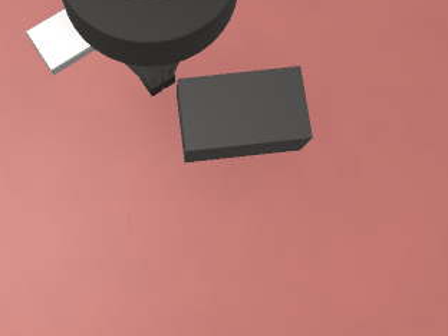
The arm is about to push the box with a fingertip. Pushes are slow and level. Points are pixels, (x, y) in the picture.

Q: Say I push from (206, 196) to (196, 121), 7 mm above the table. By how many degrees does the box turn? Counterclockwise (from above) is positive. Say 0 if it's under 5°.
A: -38
